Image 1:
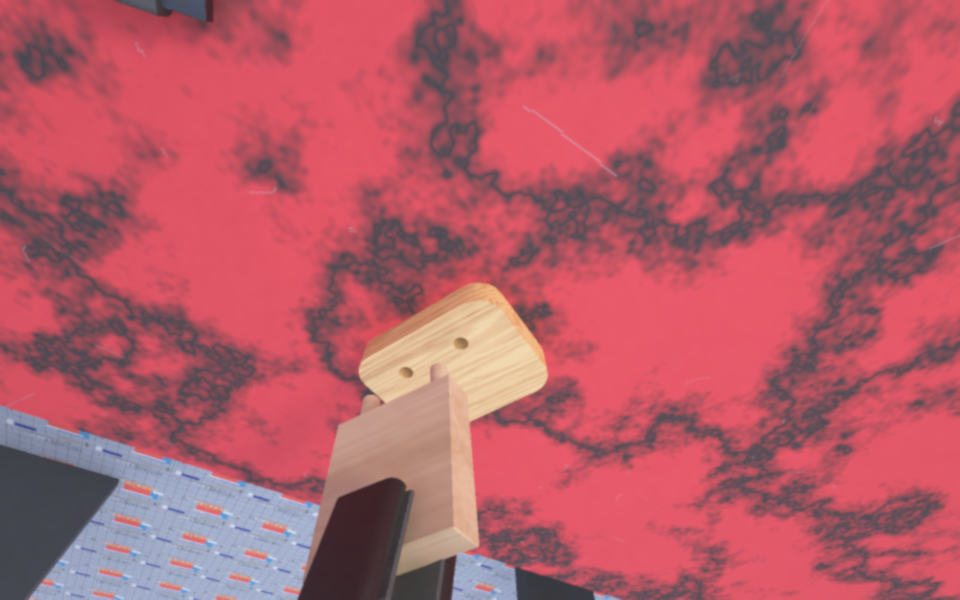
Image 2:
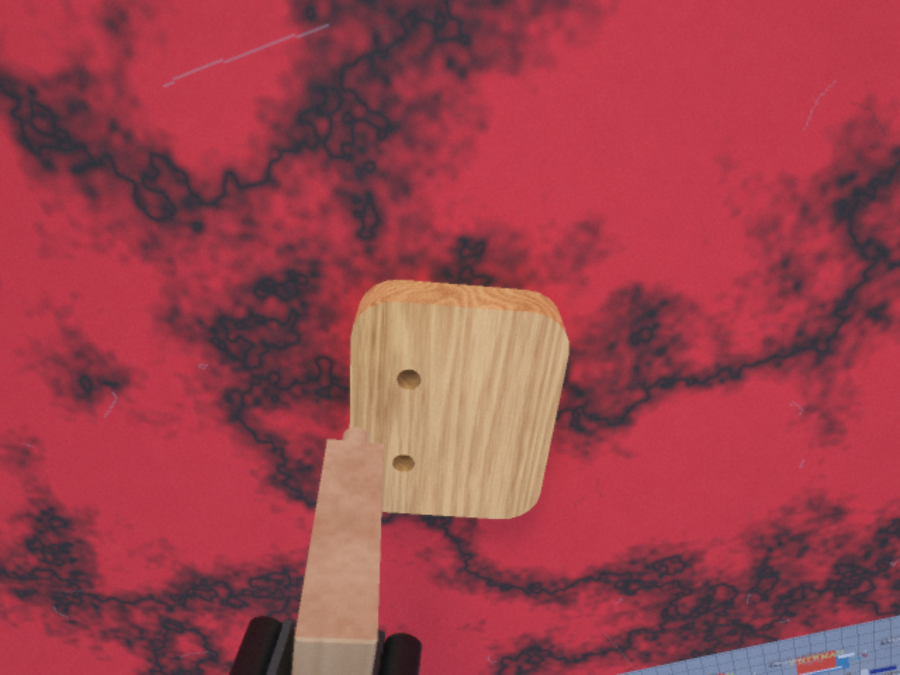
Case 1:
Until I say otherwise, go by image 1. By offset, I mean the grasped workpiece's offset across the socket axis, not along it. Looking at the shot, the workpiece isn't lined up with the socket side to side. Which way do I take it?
Right
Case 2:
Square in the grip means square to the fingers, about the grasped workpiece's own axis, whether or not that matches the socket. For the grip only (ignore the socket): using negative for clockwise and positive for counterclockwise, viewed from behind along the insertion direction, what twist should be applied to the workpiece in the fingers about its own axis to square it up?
4°
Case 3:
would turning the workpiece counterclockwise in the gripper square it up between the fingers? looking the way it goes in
yes
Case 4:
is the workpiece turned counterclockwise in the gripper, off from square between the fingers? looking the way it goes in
no
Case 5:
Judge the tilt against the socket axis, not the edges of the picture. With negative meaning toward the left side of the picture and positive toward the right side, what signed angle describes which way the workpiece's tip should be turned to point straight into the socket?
+5°
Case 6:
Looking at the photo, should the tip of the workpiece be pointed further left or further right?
It should be pointed further right.
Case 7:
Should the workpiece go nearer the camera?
No
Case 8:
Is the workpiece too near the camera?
Yes
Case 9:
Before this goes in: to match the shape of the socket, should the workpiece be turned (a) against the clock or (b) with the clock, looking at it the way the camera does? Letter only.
a
